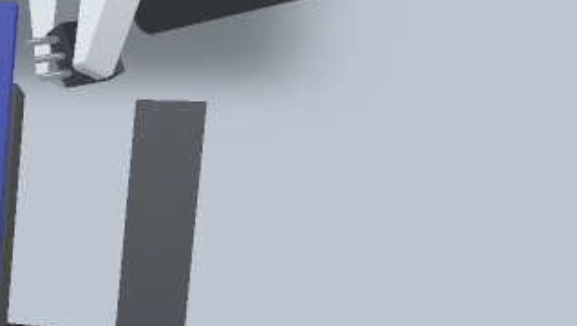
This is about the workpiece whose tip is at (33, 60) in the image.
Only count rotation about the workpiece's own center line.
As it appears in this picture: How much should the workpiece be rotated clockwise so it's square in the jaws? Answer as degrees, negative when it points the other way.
+14

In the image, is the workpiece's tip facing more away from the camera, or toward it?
toward
